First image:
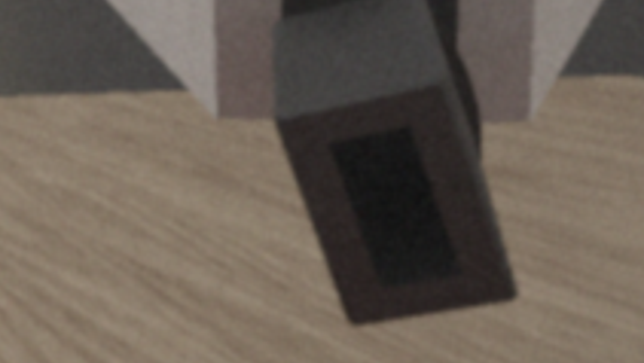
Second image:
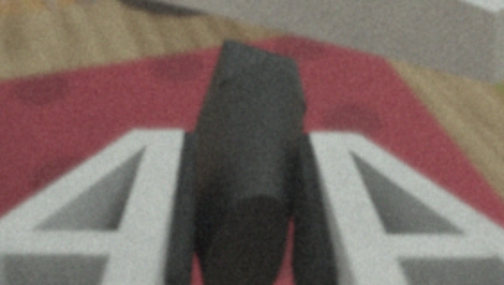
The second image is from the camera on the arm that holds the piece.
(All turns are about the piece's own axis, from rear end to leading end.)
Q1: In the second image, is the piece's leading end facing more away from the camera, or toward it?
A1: Away

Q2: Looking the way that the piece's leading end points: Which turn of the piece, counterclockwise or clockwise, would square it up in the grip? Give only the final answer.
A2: Counterclockwise

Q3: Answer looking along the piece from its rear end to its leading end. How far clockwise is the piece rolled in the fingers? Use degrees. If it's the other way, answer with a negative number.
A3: 16.3
